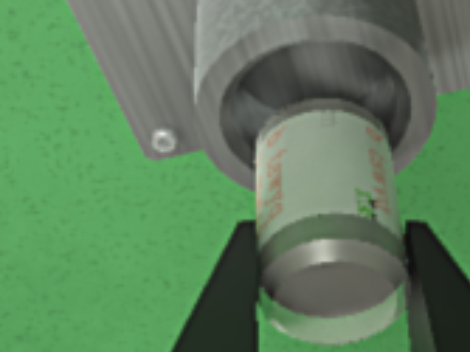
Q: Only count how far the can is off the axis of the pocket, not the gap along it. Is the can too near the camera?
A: No
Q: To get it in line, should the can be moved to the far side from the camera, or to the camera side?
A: To the camera side, 4 mm.
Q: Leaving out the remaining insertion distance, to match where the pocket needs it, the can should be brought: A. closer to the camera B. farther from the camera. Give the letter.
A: A
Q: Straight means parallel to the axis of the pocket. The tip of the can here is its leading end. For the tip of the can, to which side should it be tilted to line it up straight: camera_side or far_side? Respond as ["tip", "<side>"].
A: ["tip", "camera_side"]
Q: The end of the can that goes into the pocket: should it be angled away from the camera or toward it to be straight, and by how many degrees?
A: Toward the camera, 2.4°
